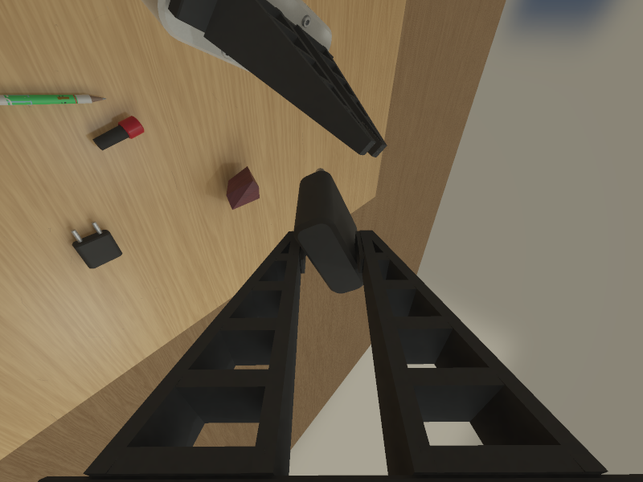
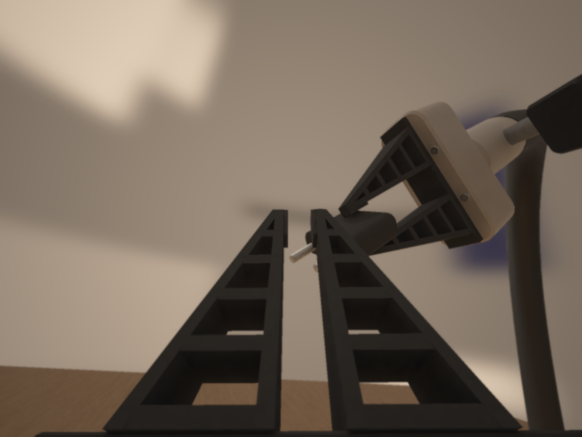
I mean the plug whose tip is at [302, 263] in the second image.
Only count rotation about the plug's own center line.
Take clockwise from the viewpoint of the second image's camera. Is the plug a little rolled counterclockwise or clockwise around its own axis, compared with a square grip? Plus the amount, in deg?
25° clockwise
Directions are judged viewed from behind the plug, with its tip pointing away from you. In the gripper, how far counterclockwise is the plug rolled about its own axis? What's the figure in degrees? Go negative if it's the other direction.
25
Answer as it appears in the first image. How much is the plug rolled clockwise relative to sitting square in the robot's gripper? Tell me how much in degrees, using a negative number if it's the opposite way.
-25
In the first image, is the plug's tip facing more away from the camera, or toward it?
away
